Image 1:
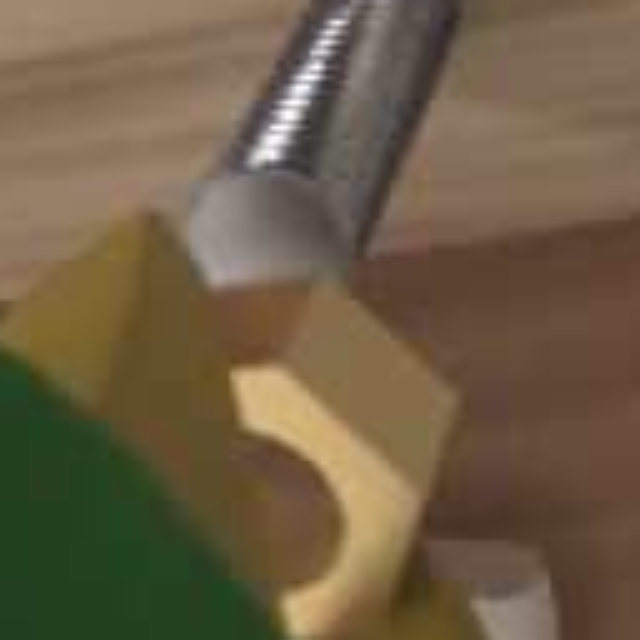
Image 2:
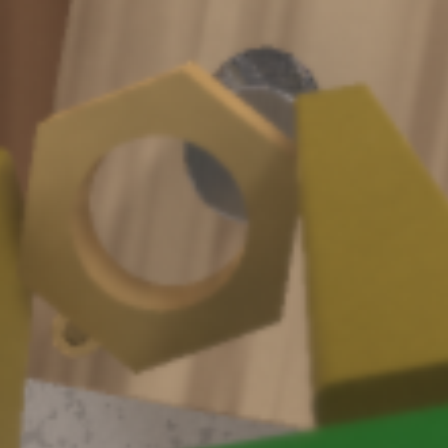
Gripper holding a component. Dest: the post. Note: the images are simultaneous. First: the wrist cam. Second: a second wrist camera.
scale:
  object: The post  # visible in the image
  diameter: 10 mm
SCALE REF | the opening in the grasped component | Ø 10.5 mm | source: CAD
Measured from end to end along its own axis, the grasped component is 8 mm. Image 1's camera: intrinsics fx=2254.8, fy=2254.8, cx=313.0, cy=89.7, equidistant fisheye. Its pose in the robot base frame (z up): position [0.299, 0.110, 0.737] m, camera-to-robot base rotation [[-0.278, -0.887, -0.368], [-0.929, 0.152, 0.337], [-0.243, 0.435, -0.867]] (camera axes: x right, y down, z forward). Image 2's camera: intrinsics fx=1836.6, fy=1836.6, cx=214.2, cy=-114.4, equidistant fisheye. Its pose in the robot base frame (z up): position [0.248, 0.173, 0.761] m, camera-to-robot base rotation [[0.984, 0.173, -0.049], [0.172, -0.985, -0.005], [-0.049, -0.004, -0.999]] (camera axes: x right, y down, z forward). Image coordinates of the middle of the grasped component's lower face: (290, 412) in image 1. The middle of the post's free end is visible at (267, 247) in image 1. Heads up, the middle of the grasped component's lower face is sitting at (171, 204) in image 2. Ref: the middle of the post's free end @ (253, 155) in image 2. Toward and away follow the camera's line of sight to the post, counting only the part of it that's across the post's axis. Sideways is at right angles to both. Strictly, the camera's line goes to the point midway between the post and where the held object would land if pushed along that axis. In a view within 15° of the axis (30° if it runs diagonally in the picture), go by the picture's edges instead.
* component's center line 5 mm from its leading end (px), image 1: (262, 470)
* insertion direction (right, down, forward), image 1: [0.24, -0.44, 0.87]
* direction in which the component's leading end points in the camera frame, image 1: [0.26, -0.46, 0.85]
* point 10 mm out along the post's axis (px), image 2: (248, 177)
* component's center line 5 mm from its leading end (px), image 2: (164, 215)
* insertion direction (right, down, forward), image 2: [0.05, 0.00, 1.00]
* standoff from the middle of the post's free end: 9.9 mm
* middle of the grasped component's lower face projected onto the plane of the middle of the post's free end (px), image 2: (182, 180)
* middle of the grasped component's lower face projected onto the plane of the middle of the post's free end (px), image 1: (335, 312)

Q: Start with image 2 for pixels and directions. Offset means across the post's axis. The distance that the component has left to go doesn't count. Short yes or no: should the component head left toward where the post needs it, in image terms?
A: No

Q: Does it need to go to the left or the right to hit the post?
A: right

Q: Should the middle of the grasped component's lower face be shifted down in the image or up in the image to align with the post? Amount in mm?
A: 1.8 mm up

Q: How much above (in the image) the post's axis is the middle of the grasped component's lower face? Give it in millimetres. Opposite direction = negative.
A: -1.8
